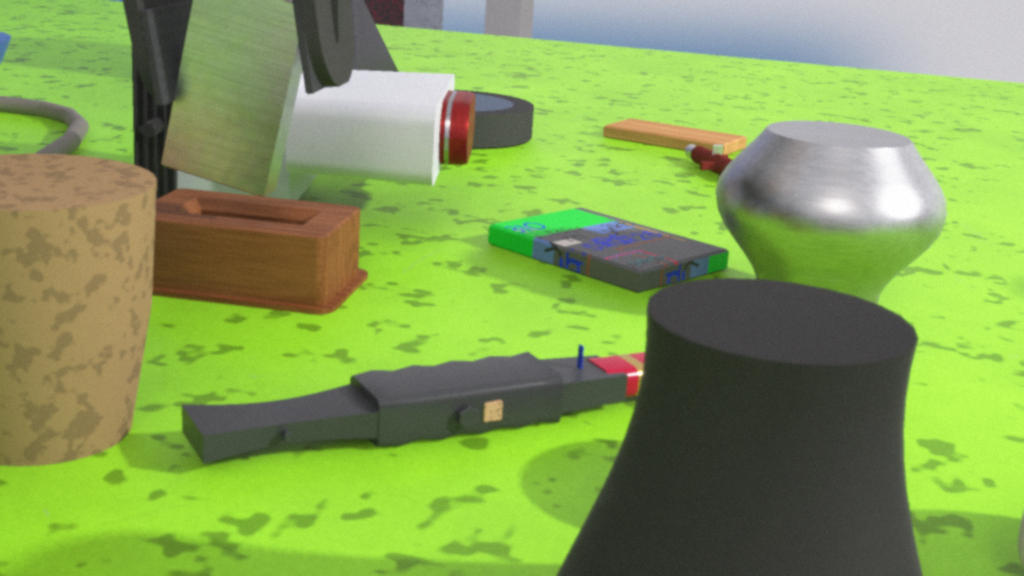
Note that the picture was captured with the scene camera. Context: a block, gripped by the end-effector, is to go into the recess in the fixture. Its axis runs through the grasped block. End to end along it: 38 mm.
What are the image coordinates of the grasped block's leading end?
(218,178)
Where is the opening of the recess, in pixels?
(247,210)
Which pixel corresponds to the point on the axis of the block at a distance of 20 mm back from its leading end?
(239,79)
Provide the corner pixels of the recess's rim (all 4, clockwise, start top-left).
(183,209), (201,200), (310,211), (296,221)
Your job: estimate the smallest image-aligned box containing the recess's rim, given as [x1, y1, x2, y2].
[183, 200, 310, 221]
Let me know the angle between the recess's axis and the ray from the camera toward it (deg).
76
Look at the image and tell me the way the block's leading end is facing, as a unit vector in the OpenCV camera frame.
[-0.27, 0.91, 0.31]
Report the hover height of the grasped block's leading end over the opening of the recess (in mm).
7.6
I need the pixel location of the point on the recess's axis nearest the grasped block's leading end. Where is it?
(247,173)
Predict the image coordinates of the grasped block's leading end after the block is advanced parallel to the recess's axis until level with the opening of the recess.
(218,216)
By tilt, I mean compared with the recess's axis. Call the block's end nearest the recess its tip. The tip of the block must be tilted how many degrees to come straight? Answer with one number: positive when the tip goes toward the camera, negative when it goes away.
+4°
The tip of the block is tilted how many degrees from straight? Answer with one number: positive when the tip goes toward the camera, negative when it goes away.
-4°
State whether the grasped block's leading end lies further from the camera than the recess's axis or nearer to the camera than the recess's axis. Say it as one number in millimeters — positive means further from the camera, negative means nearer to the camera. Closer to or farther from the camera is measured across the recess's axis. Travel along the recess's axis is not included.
-4.8
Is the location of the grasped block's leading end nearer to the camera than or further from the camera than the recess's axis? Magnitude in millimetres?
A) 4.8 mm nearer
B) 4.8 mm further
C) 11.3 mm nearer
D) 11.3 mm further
A
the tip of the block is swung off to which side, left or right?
left
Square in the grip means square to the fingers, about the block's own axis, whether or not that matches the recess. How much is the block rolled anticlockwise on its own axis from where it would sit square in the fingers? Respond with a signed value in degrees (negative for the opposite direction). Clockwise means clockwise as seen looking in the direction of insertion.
0
